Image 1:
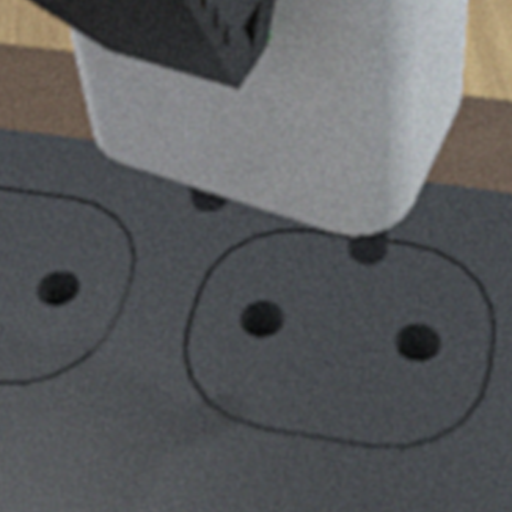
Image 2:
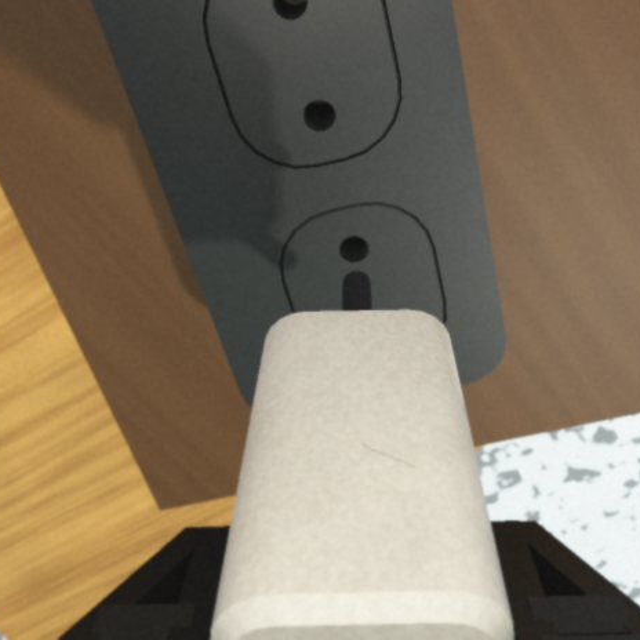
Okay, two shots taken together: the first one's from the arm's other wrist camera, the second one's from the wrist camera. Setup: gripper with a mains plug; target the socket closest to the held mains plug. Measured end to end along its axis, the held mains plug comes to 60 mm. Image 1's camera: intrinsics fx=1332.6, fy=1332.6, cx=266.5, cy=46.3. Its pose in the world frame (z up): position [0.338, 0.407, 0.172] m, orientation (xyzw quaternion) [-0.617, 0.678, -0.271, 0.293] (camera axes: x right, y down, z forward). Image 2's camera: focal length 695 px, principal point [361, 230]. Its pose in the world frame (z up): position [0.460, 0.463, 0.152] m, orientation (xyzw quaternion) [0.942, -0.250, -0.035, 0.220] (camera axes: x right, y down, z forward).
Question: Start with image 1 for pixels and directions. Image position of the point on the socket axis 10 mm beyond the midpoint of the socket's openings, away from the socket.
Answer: [336, 279]
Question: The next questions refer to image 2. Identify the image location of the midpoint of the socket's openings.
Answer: [365, 292]
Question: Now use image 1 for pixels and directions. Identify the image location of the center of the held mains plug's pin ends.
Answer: [287, 225]
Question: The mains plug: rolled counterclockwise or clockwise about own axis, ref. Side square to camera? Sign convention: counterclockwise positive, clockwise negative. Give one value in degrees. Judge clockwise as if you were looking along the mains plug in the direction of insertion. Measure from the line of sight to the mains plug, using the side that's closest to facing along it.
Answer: -27.7
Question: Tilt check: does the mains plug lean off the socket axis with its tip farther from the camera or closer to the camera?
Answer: farther
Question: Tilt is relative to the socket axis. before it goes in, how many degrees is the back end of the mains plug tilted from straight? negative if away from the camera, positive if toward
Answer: +2.0°
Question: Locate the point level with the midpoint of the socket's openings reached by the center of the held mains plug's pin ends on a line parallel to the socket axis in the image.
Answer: [296, 332]
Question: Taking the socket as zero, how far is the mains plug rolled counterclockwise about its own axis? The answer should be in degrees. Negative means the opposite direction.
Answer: -12.0
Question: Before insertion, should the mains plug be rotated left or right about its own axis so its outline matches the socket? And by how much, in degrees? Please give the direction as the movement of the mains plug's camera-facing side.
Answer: 12.0° right
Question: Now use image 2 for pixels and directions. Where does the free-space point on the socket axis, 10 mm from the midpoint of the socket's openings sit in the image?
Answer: [367, 320]
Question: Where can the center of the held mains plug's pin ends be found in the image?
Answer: [357, 331]
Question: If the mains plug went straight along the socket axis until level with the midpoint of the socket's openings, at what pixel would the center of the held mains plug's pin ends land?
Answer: [353, 271]
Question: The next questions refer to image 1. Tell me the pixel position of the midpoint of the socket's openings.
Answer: [339, 330]
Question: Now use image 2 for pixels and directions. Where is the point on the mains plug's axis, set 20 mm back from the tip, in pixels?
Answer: [358, 416]
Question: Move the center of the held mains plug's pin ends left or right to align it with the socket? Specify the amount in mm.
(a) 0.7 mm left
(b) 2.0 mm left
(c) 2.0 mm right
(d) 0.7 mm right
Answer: c
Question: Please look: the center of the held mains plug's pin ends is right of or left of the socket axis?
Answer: left
